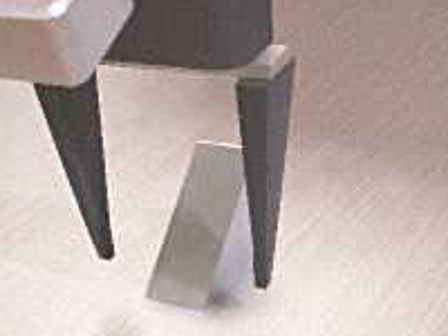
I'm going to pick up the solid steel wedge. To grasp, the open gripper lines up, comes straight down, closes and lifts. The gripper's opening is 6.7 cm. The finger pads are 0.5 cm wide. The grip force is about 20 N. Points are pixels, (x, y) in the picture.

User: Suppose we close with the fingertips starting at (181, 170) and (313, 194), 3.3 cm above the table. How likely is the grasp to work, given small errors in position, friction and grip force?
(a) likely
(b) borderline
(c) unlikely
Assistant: a
